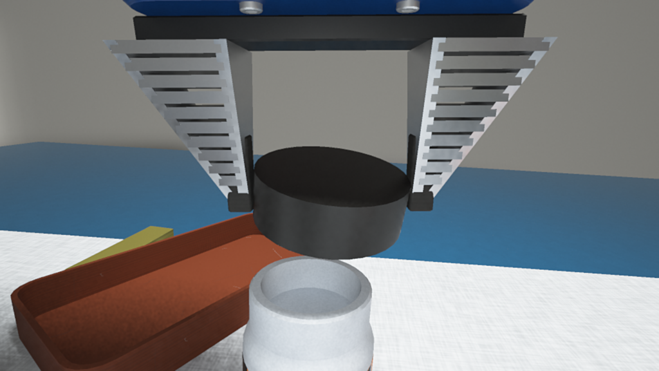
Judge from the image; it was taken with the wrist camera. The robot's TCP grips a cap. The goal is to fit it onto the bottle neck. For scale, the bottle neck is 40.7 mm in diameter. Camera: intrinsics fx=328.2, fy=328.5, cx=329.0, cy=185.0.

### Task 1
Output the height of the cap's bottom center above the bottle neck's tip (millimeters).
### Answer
22.9 mm

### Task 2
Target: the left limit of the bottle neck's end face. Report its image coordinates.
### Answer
(253, 279)

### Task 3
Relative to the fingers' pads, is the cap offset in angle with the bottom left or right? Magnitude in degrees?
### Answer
Left, 7 deg

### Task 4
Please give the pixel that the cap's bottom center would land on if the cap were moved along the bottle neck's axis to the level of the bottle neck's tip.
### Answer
(324, 278)

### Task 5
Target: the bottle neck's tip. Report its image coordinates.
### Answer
(311, 282)

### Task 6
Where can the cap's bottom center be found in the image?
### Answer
(327, 215)

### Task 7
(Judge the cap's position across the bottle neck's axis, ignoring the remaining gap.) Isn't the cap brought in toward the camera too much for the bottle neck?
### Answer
No

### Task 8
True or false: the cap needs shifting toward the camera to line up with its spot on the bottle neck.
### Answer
True

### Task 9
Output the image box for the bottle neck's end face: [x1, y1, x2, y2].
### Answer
[252, 255, 369, 319]

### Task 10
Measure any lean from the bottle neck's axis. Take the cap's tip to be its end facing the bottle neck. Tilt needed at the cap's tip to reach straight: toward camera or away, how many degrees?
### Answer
Toward, 10°

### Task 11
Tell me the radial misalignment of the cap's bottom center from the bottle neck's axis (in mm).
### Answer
4.9 mm
